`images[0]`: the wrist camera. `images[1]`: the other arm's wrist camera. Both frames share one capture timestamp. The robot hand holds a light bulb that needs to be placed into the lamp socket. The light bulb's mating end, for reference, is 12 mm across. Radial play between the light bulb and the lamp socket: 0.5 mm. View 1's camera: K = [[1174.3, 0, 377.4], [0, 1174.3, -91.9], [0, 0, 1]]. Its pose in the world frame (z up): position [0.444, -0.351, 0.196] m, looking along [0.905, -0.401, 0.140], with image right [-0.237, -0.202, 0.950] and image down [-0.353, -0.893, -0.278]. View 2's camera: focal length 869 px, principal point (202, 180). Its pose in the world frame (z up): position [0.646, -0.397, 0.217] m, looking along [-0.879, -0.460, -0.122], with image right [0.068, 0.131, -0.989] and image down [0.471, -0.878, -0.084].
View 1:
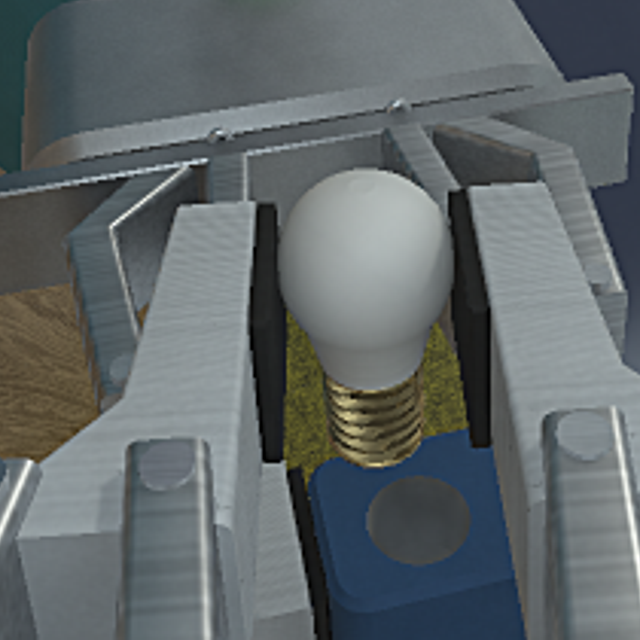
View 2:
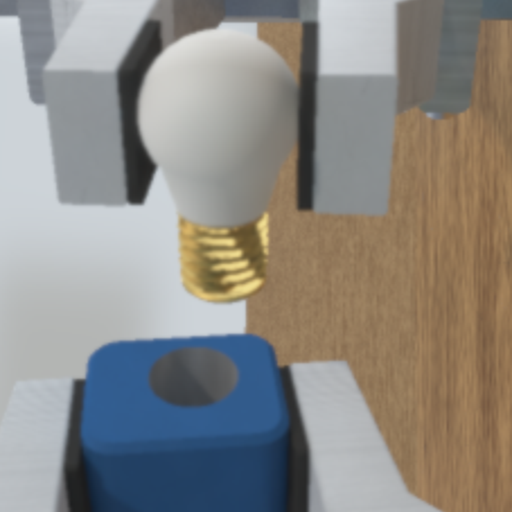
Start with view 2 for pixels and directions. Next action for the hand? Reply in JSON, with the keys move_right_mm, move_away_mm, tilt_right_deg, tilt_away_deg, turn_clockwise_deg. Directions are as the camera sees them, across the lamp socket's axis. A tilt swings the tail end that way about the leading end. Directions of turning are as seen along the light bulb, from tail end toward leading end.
{"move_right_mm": -4.8, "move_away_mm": -0.6, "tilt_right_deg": 0, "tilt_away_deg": 0, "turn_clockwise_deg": 0}
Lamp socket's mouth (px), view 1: (418, 518)
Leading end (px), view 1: (376, 430)
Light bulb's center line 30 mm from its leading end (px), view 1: (363, 222)
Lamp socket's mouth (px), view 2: (193, 375)
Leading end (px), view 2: (223, 279)
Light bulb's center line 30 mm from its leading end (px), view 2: (218, 72)
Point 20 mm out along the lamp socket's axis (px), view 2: (187, 259)
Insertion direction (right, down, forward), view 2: [0.03, 0.88, 0.47]
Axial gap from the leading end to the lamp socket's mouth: 16.2 mm
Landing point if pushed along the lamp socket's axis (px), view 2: (226, 371)
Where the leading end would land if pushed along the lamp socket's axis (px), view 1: (382, 529)
